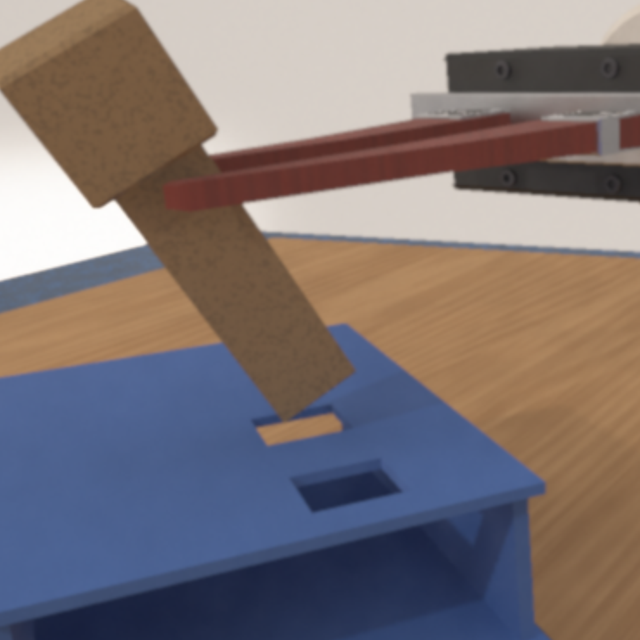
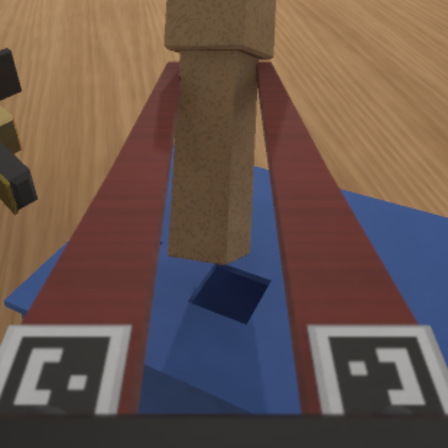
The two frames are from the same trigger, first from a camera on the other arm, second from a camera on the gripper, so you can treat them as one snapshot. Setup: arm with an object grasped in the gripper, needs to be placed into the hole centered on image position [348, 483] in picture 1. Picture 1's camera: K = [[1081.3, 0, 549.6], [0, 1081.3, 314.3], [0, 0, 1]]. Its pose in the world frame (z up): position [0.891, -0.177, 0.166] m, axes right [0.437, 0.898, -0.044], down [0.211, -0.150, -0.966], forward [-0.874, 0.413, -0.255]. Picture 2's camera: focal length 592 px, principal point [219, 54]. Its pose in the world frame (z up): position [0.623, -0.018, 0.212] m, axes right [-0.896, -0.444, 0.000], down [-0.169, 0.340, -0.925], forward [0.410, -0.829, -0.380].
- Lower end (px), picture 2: [209, 255]
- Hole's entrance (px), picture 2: [123, 251]
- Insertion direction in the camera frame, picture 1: [0.04, 0.97, 0.26]

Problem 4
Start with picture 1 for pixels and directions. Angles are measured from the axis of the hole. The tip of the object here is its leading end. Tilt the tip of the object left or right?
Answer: Left

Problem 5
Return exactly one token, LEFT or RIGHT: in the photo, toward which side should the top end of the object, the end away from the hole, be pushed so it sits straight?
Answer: RIGHT
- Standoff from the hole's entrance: 11 mm

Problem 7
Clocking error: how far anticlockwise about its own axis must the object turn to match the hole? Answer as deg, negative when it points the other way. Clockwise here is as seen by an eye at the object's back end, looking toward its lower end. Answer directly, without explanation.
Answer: -2

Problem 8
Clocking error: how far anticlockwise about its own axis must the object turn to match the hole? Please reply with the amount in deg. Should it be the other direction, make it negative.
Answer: -2
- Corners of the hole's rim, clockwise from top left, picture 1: [288, 477], [381, 457], [411, 490], [312, 513]

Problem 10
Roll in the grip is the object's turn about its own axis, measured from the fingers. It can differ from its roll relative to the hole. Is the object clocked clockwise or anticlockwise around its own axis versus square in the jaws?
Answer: Clockwise

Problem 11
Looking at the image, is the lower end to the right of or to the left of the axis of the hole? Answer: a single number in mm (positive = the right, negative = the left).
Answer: -6

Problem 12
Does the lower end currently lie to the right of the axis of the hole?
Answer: No
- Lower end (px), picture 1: [307, 380]

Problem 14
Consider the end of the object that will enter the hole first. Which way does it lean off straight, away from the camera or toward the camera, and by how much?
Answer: Away from the camera, 17°

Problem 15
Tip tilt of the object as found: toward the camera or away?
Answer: As found, the tip is tilted 17° away from the camera.

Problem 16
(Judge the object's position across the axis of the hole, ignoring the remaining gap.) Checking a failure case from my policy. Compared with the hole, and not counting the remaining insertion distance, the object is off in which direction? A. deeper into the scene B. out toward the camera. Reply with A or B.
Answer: A

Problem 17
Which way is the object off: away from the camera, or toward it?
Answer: away
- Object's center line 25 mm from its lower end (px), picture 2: [214, 162]
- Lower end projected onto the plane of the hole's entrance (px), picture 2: [210, 286]
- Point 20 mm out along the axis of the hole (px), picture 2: [118, 196]
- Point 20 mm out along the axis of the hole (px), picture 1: [338, 377]
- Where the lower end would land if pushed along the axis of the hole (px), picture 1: [313, 431]
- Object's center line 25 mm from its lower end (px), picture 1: [240, 287]
